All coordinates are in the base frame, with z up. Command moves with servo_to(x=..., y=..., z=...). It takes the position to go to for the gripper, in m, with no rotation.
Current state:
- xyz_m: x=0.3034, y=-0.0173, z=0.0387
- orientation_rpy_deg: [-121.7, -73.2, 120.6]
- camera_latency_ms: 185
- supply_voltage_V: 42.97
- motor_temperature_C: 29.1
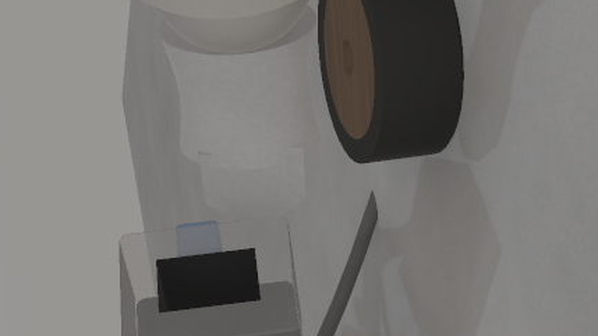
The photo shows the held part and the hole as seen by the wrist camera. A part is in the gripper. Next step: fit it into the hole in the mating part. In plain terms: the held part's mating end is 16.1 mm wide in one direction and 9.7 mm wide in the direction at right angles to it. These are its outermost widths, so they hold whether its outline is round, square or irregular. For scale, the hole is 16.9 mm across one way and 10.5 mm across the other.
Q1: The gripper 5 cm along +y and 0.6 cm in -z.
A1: servo_to(x=0.3034, y=0.0327, z=0.0327)
